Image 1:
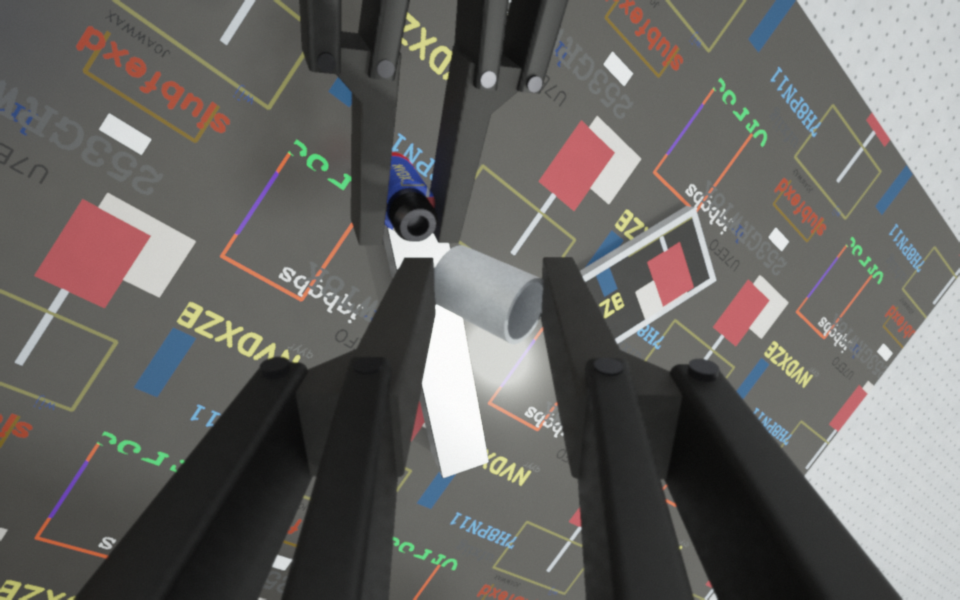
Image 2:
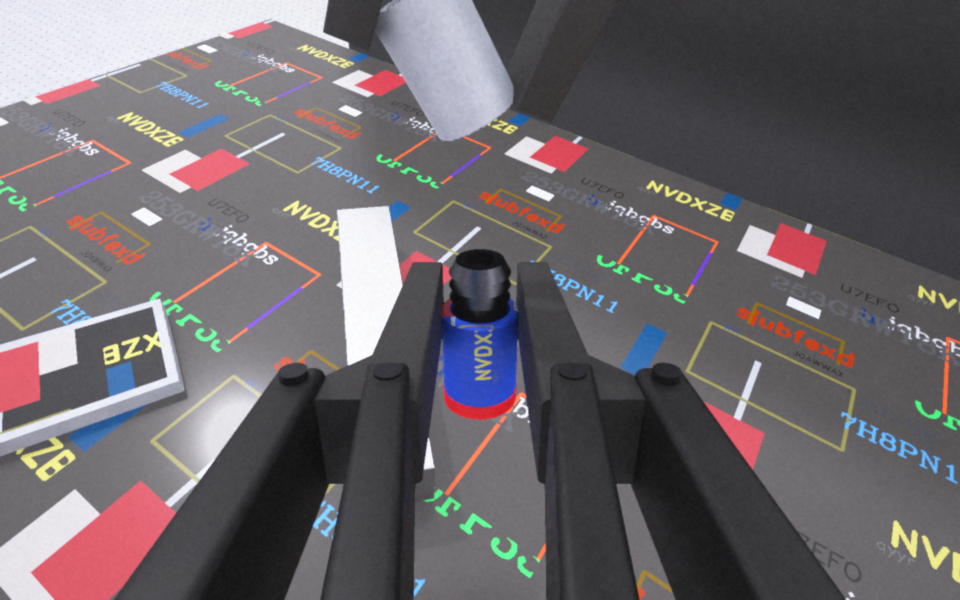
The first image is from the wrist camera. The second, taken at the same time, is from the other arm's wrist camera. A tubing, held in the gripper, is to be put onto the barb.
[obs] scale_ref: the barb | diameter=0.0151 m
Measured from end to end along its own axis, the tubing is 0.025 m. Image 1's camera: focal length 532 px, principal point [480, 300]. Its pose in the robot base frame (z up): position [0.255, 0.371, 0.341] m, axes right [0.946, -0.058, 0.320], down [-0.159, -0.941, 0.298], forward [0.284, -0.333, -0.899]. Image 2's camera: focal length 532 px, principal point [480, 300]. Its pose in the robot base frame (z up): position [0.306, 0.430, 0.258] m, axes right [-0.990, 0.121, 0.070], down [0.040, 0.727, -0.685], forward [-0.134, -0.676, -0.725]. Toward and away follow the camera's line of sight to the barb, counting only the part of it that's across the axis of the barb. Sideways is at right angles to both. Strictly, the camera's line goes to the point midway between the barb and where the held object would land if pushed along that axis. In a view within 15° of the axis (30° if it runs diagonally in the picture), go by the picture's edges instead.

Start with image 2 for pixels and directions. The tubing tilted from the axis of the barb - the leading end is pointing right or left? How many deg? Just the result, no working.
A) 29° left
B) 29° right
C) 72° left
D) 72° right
B
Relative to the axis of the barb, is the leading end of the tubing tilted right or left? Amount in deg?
right, 29°
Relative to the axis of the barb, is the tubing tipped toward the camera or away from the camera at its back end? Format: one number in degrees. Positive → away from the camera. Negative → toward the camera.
-6
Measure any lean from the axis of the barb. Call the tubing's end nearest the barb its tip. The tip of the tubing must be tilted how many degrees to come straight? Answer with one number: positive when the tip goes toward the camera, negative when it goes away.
+6°
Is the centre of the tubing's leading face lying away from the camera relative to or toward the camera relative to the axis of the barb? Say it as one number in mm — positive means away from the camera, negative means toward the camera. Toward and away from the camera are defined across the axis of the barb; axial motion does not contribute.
-1.0
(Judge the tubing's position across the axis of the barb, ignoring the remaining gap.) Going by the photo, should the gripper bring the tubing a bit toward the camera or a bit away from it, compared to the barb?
A bit away from the camera, 1.0 mm.
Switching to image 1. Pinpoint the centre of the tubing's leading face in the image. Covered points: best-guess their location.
[452, 276]
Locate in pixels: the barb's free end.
[418, 226]
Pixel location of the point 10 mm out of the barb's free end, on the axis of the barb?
[426, 240]
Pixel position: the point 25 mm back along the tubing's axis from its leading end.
[525, 310]
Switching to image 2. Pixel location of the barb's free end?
[479, 259]
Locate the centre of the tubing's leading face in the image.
[477, 116]
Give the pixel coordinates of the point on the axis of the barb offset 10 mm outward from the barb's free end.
[479, 219]
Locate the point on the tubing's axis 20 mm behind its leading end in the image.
[426, 20]
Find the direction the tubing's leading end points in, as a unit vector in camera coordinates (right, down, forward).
[0.48, 0.71, 0.52]
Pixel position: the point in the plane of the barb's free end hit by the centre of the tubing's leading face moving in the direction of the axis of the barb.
[478, 261]
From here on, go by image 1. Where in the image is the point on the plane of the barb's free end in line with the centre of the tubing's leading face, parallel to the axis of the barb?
[419, 223]
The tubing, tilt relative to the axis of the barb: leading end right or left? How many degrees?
left, 27°
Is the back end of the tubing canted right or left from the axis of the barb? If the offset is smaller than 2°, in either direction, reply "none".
right
